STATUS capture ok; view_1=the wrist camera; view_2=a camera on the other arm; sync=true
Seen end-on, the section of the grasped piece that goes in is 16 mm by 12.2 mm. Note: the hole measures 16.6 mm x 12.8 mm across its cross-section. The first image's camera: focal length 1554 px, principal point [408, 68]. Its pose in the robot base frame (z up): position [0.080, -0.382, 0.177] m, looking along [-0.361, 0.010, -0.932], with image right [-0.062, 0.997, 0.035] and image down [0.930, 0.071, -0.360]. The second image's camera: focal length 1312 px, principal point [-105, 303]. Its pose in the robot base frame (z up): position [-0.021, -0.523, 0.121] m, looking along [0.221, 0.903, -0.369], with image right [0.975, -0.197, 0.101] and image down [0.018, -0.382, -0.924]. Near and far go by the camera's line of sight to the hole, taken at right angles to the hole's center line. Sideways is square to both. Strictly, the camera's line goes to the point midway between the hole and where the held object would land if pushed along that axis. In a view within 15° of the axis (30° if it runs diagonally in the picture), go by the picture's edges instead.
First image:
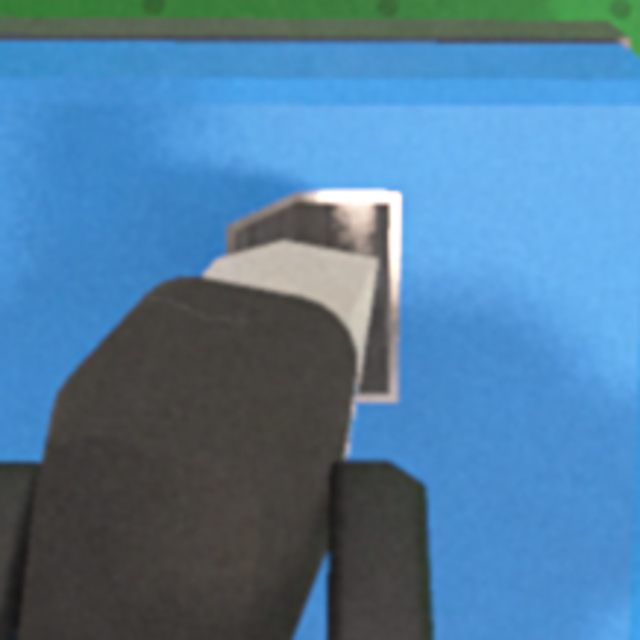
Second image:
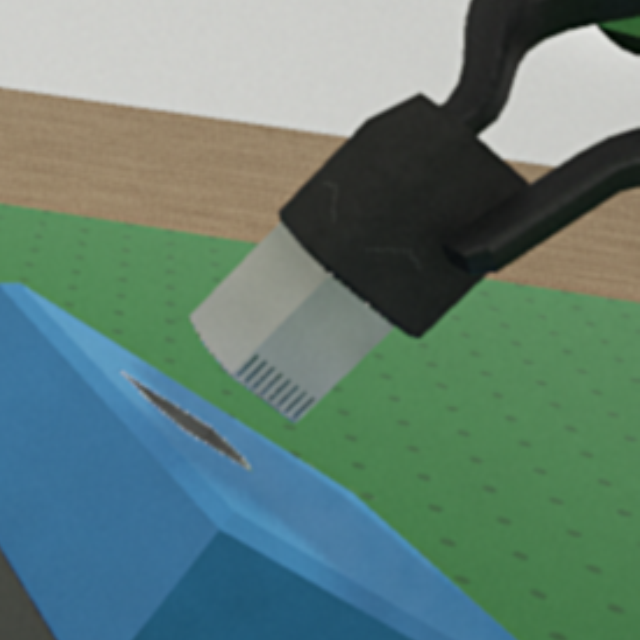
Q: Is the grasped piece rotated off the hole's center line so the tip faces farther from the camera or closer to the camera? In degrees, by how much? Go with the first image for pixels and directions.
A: 2° closer
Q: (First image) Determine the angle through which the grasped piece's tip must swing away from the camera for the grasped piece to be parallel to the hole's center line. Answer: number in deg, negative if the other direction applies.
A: 2
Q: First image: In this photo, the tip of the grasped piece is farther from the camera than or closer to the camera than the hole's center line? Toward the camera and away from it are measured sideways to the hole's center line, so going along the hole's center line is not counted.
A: Farther
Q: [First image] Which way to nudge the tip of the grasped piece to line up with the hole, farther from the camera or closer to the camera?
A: Closer
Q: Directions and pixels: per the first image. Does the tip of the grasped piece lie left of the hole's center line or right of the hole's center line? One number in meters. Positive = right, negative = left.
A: -0.002
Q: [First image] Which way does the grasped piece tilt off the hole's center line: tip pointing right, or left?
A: Right
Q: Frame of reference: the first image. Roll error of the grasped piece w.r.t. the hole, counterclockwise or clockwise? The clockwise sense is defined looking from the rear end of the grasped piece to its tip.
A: Clockwise
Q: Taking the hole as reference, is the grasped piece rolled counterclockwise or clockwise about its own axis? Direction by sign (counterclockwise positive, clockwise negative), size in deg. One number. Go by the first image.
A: -8
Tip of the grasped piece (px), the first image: [285, 341]
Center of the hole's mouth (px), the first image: [313, 298]
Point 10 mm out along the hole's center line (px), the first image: [309, 338]
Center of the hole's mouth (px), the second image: [191, 424]
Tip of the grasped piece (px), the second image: [246, 375]
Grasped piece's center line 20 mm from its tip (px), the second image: [365, 256]
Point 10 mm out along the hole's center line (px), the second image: [240, 361]
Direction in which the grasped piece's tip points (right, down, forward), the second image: [-0.62, 0.72, 0.31]
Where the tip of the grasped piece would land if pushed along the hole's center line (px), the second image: [201, 433]
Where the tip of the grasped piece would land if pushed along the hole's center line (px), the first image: [290, 304]
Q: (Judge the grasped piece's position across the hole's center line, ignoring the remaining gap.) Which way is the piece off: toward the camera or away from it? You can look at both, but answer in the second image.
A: Toward the camera, 1 mm.
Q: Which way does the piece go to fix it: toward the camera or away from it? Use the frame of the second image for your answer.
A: Away from the camera, 1 mm.
